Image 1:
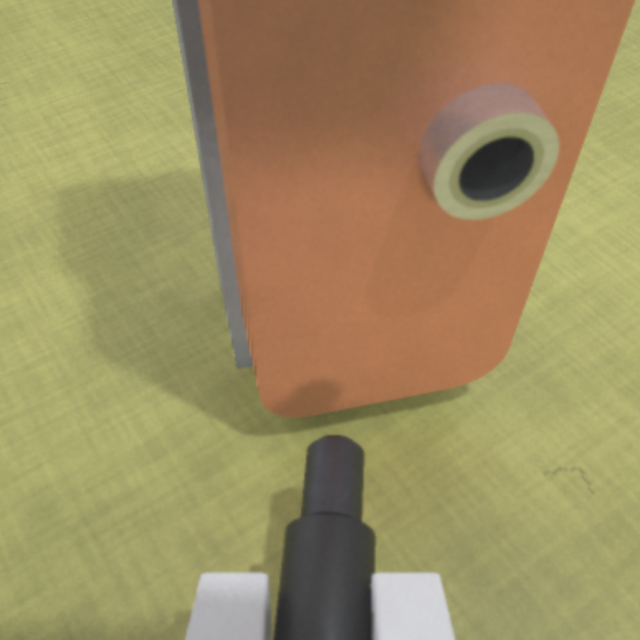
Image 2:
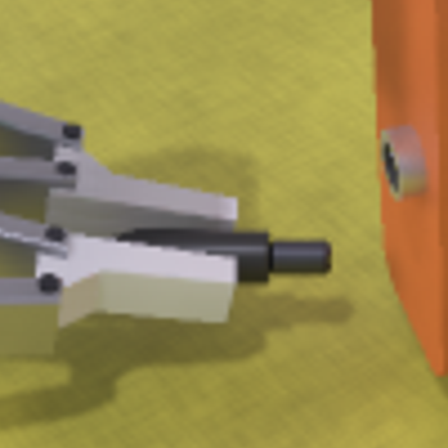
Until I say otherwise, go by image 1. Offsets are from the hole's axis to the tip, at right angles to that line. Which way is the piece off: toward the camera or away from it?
Away from the camera, 30.5 mm.
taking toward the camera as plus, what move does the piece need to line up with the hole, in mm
+30.5 mm
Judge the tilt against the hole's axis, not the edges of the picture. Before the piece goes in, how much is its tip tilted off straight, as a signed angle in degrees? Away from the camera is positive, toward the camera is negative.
+8°
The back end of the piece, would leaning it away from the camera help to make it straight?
Yes
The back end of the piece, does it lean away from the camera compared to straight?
No
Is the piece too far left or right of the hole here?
left
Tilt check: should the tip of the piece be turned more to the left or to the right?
left
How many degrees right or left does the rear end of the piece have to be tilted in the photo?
15° right.
